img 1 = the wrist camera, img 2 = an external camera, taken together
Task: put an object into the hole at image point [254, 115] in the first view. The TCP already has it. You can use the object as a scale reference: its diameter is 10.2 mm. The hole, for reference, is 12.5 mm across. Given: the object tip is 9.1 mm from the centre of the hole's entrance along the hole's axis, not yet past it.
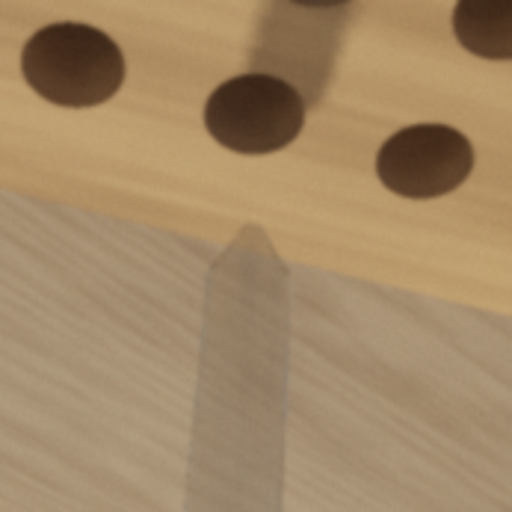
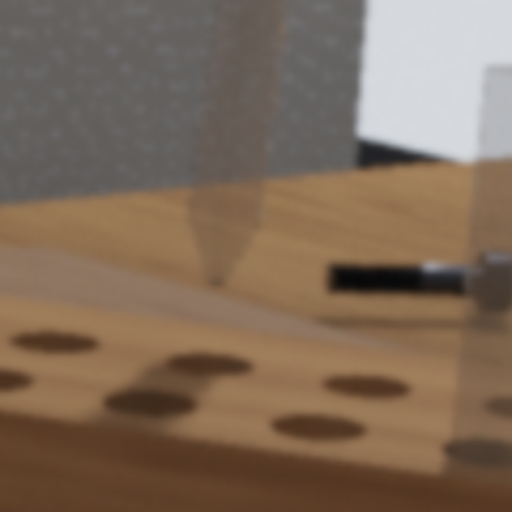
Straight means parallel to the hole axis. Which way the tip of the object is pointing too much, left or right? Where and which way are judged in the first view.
It points too much to the right.

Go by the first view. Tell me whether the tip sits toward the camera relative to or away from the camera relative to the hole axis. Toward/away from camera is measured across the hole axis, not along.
Away

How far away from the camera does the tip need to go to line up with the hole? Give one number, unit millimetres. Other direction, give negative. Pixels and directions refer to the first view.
-10.5

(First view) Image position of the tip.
(252, 230)

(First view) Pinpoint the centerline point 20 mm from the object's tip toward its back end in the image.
(244, 349)

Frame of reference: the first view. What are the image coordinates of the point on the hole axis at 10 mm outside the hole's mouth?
(254, 168)

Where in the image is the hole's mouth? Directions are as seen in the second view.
(209, 364)

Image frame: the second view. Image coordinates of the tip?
(216, 283)

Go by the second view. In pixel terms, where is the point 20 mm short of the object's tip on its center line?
(233, 146)

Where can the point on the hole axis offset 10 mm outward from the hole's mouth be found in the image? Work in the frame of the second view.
(214, 294)

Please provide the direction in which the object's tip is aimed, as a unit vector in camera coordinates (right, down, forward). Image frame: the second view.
[-0.15, 0.98, 0.15]

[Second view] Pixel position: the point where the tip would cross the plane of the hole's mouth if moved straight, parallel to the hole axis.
(212, 345)

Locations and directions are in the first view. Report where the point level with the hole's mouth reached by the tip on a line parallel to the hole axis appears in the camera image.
(252, 181)

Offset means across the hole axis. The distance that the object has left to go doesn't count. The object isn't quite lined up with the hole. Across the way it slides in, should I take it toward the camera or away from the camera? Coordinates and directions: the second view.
toward

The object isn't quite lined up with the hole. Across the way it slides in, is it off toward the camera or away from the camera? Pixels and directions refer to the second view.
away
